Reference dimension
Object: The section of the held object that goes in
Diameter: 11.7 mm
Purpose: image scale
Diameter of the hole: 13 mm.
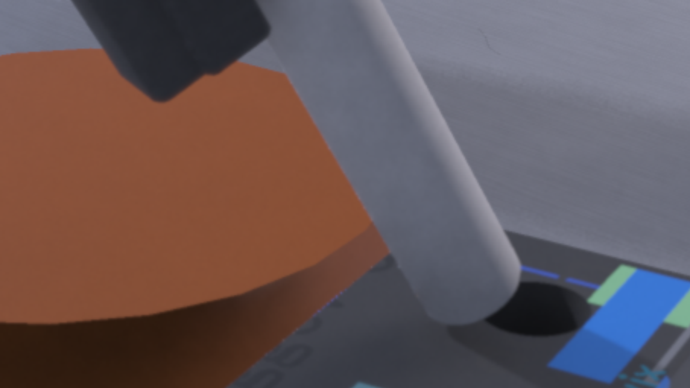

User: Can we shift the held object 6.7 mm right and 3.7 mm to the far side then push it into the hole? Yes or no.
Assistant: No. Tilt the held object's back end 25° right and 12° to the far side, pivoting on its lower end. Then make that move, and push it straight in.
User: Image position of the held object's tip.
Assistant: (475, 291)
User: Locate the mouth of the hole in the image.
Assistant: (534, 308)
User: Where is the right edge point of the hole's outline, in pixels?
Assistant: (591, 311)
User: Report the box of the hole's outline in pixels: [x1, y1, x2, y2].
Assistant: [477, 281, 591, 336]
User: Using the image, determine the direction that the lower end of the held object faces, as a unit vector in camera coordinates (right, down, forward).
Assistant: [0.43, 0.68, 0.60]
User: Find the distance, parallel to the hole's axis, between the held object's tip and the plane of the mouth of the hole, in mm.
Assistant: 3.8 mm
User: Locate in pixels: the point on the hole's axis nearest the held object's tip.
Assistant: (536, 278)
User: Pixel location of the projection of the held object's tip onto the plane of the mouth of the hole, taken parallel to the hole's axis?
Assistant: (473, 321)
